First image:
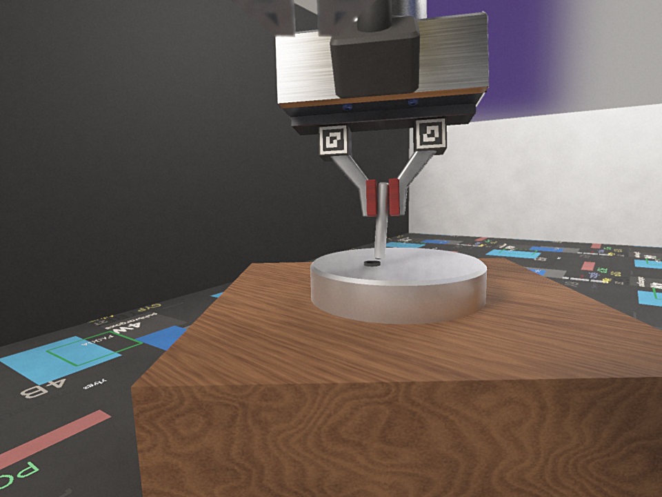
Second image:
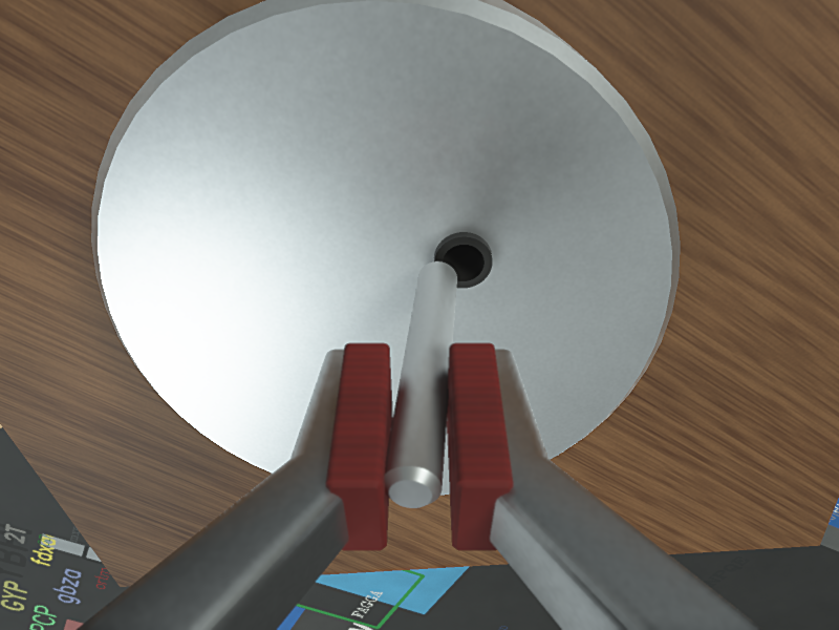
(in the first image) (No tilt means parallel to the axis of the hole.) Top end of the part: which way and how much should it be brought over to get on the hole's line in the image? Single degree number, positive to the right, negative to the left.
-4°
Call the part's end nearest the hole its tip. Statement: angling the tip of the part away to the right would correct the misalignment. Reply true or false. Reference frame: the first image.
true
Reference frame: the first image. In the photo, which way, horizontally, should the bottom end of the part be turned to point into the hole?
Right
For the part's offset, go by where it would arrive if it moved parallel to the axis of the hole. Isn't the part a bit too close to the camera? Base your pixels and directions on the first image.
No
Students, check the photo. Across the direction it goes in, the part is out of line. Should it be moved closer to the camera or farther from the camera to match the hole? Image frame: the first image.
Closer
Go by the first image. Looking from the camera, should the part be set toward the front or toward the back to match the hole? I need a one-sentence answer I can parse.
It should be set toward the front.
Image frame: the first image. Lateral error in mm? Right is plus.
4.2 mm
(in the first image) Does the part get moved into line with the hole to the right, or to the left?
left
